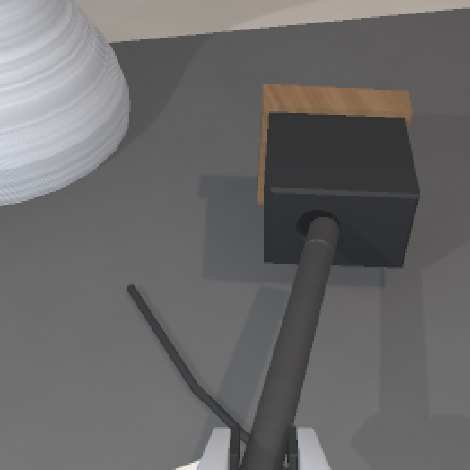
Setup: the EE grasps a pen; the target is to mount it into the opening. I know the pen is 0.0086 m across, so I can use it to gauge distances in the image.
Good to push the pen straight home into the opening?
Not yet. Swing the pen's rear end 11 degrees to the right and 8 degrees away from the viewer, pivoting on its leading end. Move the pen 2.0 mm to the left and 1.3 mm away from the viewer. Then slide it straight in.
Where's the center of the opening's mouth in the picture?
[317, 226]
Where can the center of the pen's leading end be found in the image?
[324, 228]
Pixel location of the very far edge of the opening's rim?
[318, 241]
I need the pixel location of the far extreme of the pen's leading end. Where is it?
[325, 237]
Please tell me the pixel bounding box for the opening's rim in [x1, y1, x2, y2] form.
[298, 212, 336, 241]
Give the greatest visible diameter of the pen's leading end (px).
23
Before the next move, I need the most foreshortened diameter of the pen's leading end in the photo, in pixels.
19
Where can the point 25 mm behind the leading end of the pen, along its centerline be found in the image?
[311, 279]
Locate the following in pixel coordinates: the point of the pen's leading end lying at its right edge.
[336, 228]
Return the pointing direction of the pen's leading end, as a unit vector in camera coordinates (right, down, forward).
[0.20, -0.64, 0.74]
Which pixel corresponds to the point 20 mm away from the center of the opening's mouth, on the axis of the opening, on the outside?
[320, 274]
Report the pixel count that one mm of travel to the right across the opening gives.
3.4
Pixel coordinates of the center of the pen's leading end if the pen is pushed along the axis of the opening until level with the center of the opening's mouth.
[324, 222]
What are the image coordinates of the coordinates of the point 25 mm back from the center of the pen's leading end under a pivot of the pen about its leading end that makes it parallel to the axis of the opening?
[329, 289]
